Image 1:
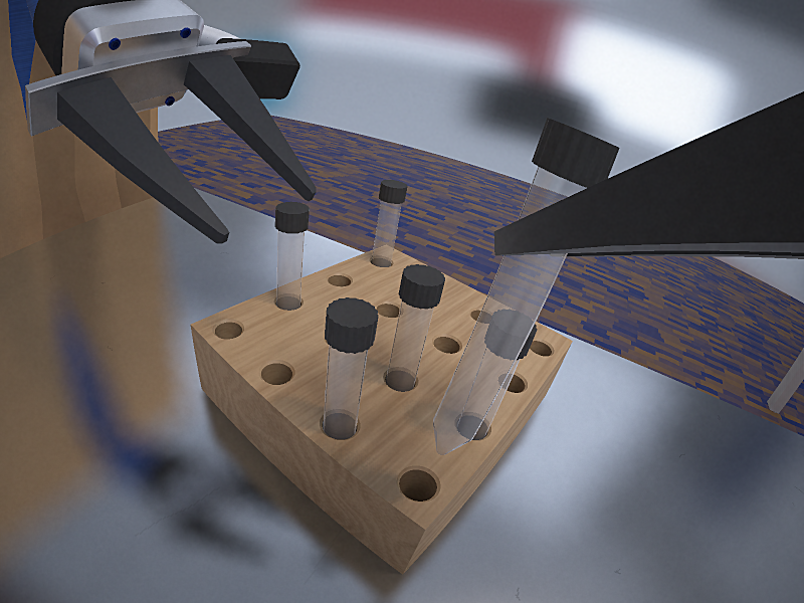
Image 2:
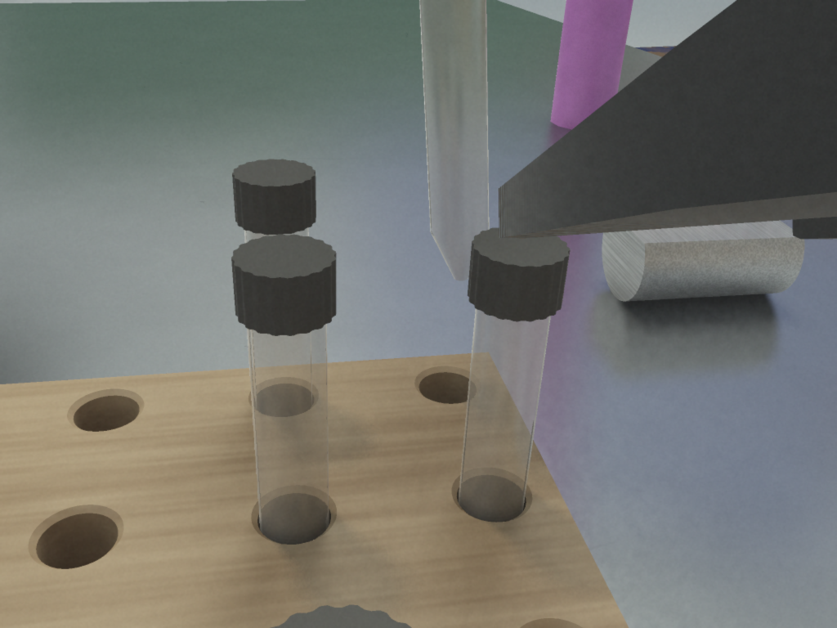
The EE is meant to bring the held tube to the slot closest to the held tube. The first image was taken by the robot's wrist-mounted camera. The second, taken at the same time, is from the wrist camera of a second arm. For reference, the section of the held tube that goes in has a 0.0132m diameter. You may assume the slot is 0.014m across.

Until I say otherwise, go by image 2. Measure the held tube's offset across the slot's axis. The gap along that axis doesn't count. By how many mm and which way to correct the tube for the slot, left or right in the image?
1.2 mm left
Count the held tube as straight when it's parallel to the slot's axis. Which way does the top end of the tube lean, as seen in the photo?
Left
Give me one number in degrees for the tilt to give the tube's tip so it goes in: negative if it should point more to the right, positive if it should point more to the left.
+6°
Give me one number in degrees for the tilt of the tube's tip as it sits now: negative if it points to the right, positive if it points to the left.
-6°
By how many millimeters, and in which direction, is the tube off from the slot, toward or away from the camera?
4.7 mm away from the camera
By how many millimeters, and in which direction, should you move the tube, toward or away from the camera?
4.7 mm toward the camera
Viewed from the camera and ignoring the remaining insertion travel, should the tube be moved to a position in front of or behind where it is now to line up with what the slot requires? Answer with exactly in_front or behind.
in_front
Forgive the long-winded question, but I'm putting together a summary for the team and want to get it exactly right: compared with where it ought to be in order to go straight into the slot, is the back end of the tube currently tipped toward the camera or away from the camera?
Away
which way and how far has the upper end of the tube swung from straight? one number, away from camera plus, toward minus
+2°
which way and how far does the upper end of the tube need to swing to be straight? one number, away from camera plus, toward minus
-2°
